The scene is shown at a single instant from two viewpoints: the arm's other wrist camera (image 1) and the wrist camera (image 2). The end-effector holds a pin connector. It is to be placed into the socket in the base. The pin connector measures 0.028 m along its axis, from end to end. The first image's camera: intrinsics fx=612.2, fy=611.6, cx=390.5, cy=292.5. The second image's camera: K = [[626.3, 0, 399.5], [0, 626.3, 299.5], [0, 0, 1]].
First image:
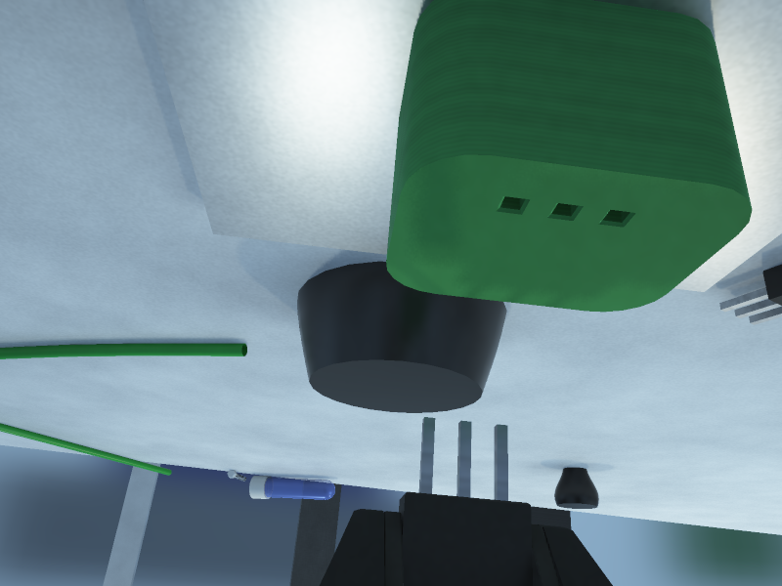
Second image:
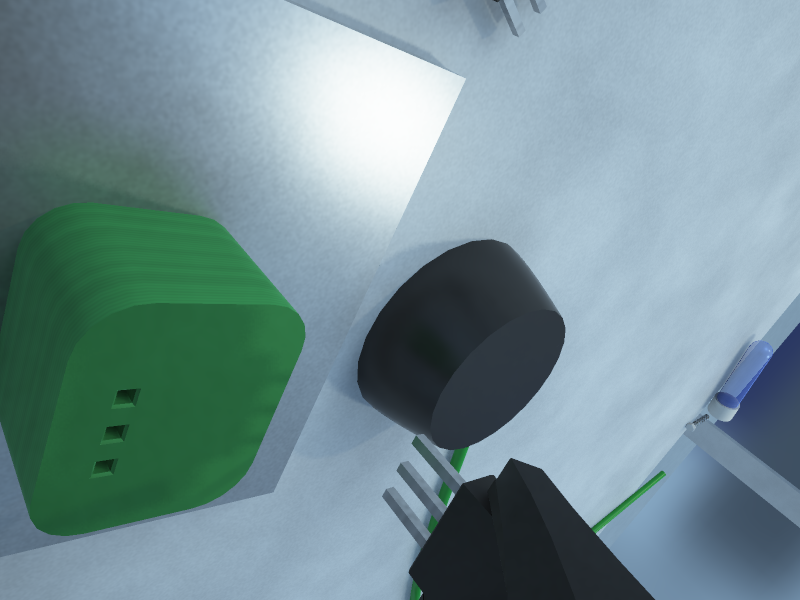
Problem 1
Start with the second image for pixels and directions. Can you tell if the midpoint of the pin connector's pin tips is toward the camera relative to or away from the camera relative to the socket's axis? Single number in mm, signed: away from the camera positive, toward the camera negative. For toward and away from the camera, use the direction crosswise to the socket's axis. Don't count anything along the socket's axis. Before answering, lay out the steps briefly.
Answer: The second image: tip at (402,465), socket at (114,434)
The first image: tip at (465,422), socket at (565,212)
Let g be the gap along the axis, d the offset away from the second image's camera, and s the offset to the right in the second image
s ≈ 26.0 mm
In the second image it looks 20.8 mm out along the axis: 0.75 g + 0.64 d - 0.15 s = 20.8
In the first image it looks -15.0 mm across the axis (right is positive): -0.95 d + 0.32 s = -15.0
Solving: g = 12.0 mm, d = 24.5 mm
Final answer: 24.5

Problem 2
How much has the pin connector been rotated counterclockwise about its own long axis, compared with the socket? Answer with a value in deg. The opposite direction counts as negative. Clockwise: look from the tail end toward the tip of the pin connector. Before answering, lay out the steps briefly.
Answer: Across its tip, its midline runs from (385,495) to (419,434)
Matched to the socket, that would run from (385,495) to (419,434)
So it's rolled about 0°
Final answer: 0
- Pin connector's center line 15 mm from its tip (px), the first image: (462,537)
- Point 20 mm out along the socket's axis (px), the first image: (577,419)
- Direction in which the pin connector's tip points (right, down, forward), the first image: [0.07, -0.90, 0.44]
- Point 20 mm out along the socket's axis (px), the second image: (184,586)
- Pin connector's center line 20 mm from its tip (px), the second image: (499,584)
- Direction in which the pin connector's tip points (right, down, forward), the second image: [-0.58, -0.56, 0.59]
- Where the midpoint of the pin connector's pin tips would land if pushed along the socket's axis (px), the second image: (356,410)
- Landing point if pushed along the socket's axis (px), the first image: (466,343)
